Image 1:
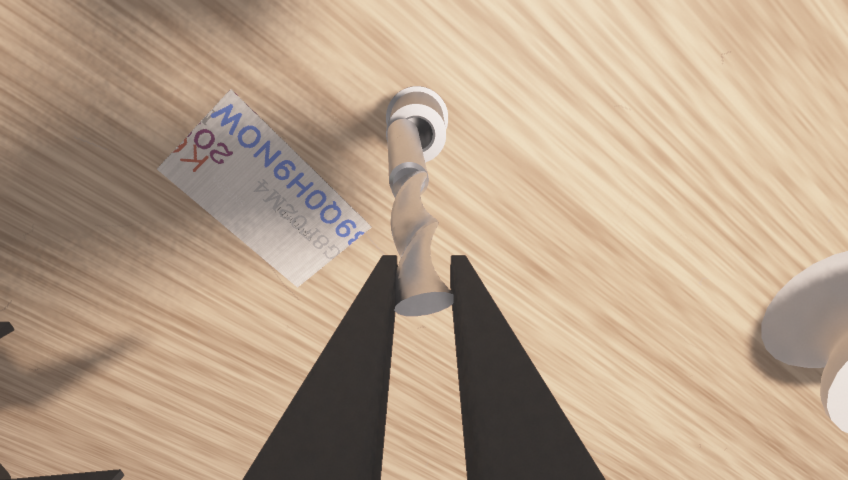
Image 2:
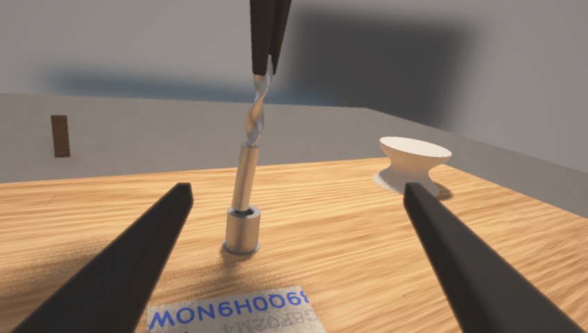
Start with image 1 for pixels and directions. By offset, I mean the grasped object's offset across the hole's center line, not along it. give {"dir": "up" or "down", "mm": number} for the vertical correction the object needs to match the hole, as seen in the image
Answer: {"dir": "down", "mm": 1}
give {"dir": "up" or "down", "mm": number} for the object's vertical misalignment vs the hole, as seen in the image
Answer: {"dir": "up", "mm": 1}
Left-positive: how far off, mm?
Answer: 5 mm
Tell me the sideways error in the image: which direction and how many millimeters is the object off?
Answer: Left, 5 mm
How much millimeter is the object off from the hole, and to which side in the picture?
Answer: 5 mm to the left
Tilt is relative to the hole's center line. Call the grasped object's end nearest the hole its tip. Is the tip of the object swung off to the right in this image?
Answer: No.
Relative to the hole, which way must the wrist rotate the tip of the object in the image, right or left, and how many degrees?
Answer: Right, 5 degrees
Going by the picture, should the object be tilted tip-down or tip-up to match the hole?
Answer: tip-down
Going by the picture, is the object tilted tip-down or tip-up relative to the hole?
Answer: tip-up
